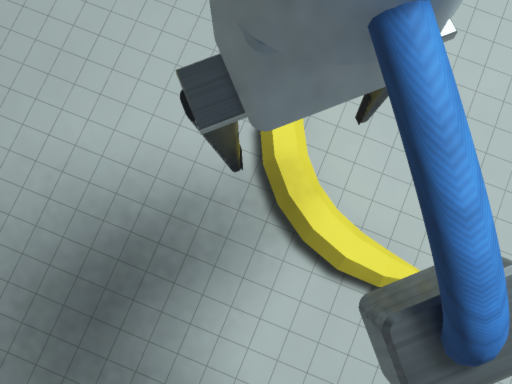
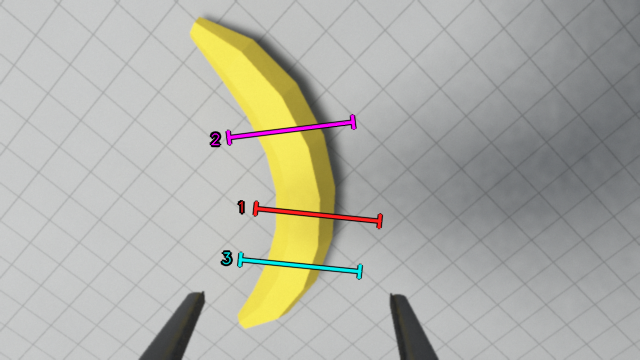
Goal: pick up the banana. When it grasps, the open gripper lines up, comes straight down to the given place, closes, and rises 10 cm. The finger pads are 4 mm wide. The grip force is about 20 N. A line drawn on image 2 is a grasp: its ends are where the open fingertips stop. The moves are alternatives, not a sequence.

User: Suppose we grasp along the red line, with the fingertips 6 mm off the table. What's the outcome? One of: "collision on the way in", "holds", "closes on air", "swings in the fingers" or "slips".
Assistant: holds

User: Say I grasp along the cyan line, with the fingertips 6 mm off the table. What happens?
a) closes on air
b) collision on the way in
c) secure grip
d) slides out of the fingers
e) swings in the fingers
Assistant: c
